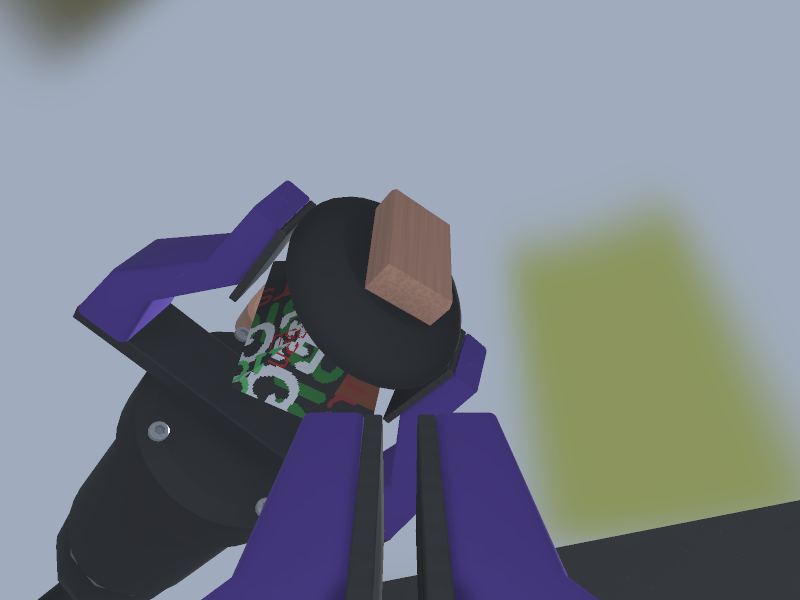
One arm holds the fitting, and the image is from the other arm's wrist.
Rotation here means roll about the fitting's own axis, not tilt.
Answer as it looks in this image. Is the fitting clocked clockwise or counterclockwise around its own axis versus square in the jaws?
Counterclockwise
